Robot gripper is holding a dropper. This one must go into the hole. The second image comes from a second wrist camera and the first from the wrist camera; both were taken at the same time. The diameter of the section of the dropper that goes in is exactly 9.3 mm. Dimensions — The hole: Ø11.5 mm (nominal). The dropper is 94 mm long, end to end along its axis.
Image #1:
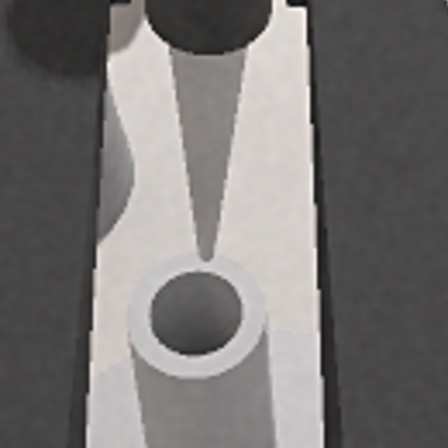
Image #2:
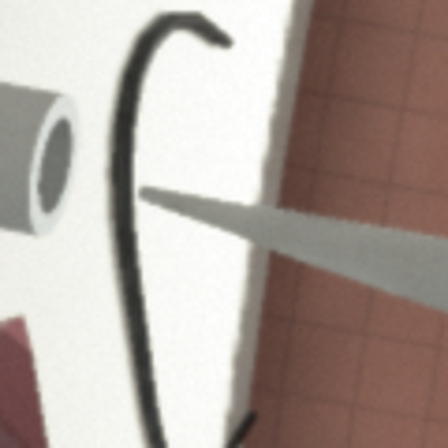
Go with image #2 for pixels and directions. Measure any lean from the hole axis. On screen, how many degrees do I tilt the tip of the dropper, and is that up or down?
4°, down

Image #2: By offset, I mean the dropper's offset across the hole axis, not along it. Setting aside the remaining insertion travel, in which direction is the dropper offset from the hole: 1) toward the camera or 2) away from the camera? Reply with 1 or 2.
2

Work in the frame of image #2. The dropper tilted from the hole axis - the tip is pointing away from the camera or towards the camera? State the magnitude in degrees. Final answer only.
1 deg towards
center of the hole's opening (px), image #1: [195, 312]
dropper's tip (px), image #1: [206, 254]
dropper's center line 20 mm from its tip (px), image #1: [207, 149]
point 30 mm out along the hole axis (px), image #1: [176, 153]
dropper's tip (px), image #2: [139, 192]
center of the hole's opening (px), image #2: [55, 165]
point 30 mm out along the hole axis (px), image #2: [297, 212]
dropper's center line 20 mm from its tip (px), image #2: [299, 235]
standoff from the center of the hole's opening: 1.05 cm
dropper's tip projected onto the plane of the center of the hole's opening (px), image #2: [58, 176]
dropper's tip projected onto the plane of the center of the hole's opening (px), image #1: [212, 307]
